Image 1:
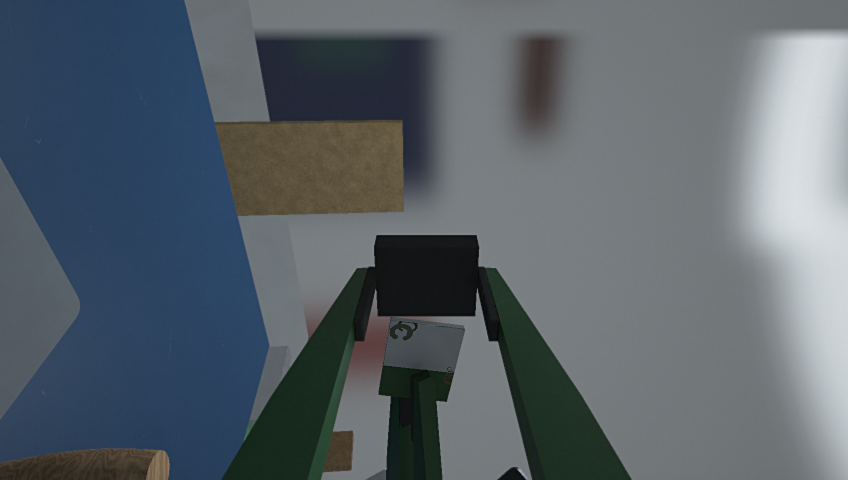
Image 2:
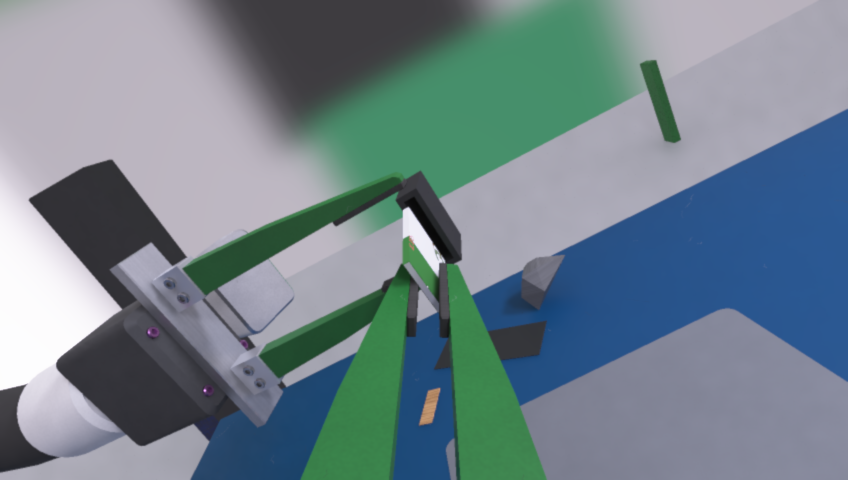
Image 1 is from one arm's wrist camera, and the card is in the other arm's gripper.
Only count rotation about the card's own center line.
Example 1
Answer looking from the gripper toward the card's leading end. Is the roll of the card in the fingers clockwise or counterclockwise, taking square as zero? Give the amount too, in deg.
Counterclockwise, 31°

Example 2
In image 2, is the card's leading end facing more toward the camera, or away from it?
Away

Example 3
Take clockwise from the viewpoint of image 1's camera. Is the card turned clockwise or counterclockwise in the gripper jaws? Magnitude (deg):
Clockwise, 31°
